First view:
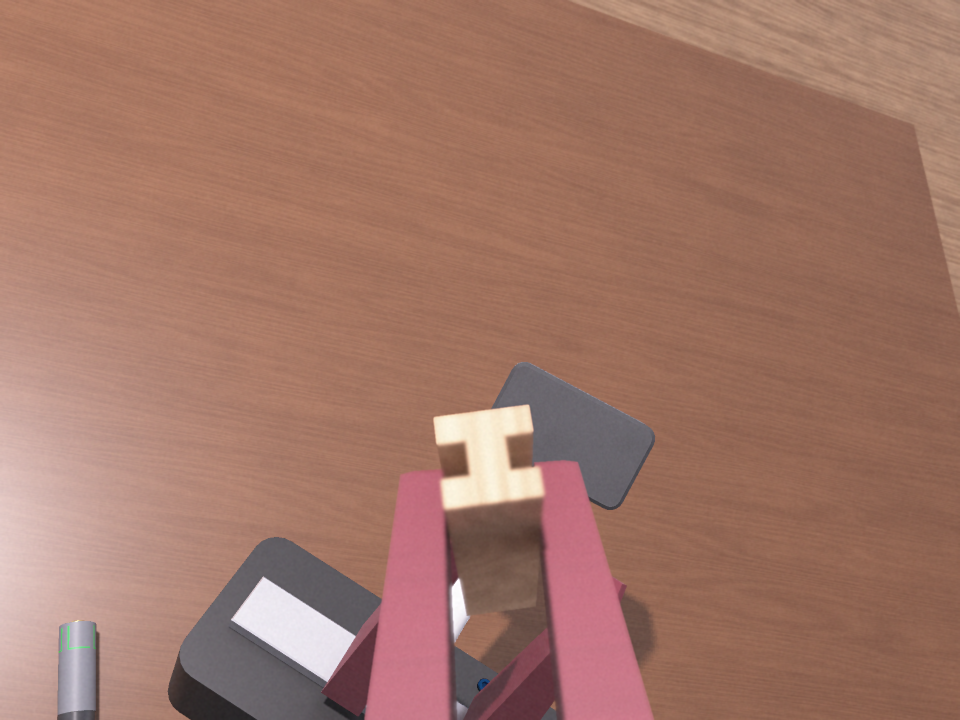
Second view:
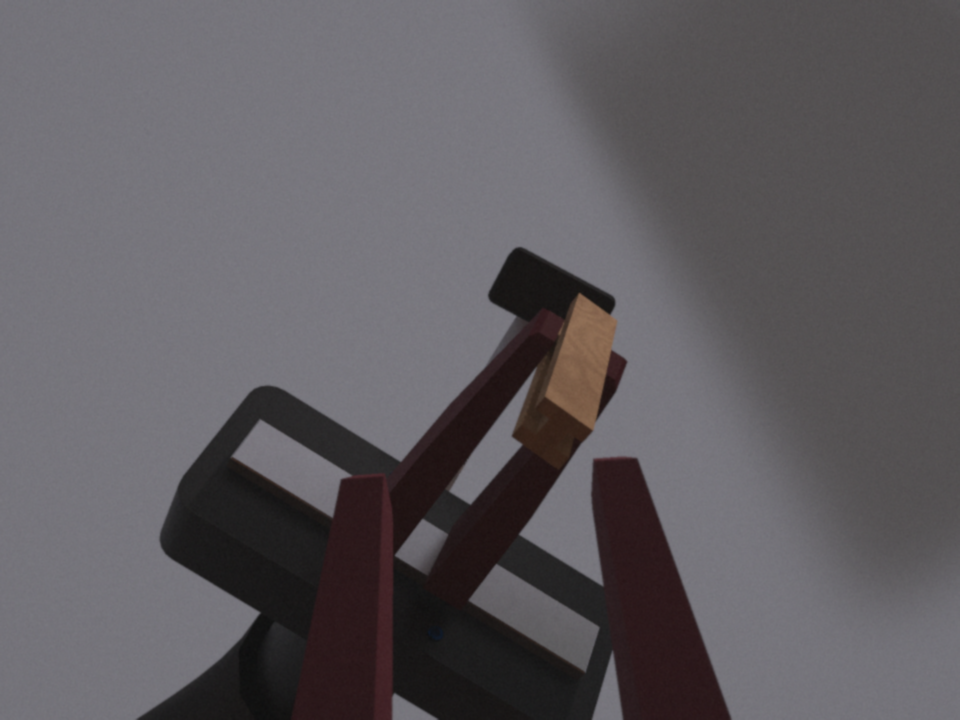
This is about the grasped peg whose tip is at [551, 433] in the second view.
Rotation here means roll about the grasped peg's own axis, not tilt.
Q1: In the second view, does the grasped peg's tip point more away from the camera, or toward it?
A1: Toward

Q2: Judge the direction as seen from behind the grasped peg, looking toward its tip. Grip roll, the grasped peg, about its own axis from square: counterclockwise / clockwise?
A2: Counterclockwise
